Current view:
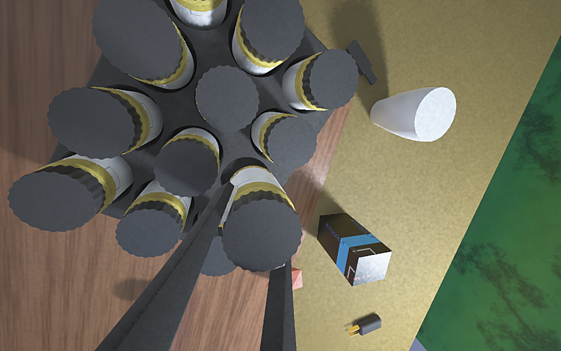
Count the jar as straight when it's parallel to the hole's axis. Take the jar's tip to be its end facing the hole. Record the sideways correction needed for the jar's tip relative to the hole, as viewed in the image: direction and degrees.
Left, 3°

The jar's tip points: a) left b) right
b

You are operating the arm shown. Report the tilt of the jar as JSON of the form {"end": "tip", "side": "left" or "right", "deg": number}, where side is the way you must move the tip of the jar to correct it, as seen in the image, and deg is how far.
{"end": "tip", "side": "left", "deg": 3}

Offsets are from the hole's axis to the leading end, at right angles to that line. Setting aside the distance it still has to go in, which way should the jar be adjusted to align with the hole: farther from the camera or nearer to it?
Farther

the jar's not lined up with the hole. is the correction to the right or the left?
to the left

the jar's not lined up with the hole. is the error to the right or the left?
to the right

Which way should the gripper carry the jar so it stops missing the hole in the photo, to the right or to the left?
It should carry it to the left.

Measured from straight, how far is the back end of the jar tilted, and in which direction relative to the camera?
7°, toward the camera

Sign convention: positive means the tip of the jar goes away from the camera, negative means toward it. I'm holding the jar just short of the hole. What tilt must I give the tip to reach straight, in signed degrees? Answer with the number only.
-7

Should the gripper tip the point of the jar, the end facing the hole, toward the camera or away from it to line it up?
Toward the camera
